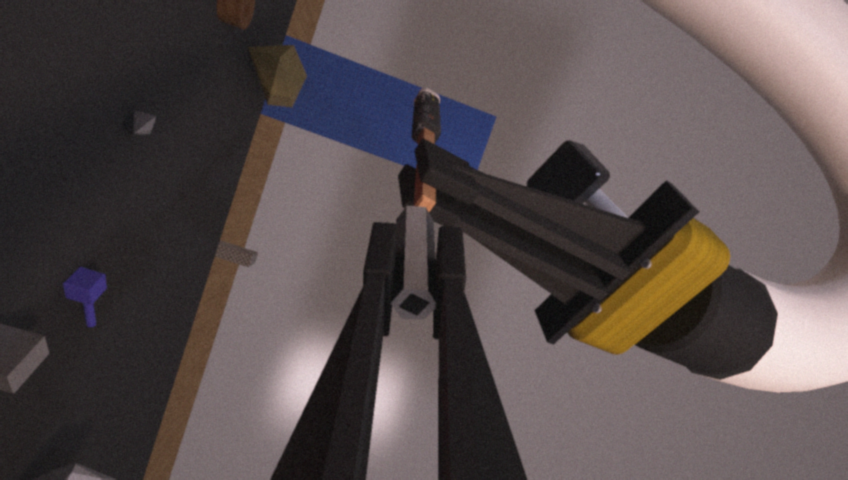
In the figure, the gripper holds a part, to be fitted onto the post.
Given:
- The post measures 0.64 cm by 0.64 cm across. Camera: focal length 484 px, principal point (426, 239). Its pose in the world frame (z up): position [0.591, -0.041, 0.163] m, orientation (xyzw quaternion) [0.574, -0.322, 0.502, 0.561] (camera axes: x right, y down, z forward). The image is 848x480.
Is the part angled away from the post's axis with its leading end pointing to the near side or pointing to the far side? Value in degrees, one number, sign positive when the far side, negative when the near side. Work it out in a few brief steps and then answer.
Leading end at (415, 219)
30 mm back along its center line: (414, 272)
If it were straight, that would be at (412, 269)
The difference has a component of 3.1 px to the far side
At about 2.53 px/mm, that's 3.1 / 2.53 = 1.2 mm
Its back end leans asin(1.2 / 30) = 2° that way, so its leading end points to the near side
Answer: -2
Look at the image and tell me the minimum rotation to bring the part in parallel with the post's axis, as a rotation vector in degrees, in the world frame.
[-1, -1, -2]
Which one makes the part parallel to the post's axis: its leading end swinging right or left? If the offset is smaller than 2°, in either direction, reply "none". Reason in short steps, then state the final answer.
Leading end at (415, 219)
30 mm back along its center line: (414, 272)
If it were straight, that would be at (412, 269)
The difference has a component of 2.0 px right
At about 3.19 px/mm, that's 2.0 / 3.19 = 0.6 mm
Its back end leans asin(0.6 / 30) = 1° that way, so its leading end points left
Answer: none
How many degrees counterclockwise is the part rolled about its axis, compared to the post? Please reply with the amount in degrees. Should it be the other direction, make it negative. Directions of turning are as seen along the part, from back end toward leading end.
-3
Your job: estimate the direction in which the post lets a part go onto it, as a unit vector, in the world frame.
[0.70, -0.71, -0.06]
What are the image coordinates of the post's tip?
(424, 206)
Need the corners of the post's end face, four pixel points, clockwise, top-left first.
(422, 197), (434, 204), (426, 214), (415, 207)
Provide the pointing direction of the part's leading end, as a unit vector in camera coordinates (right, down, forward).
[-0.01, -0.59, 0.81]
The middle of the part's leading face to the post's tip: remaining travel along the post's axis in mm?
10.2 mm
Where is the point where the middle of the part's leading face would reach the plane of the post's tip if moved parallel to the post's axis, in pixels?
(415, 205)
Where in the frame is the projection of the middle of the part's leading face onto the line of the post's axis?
(424, 220)
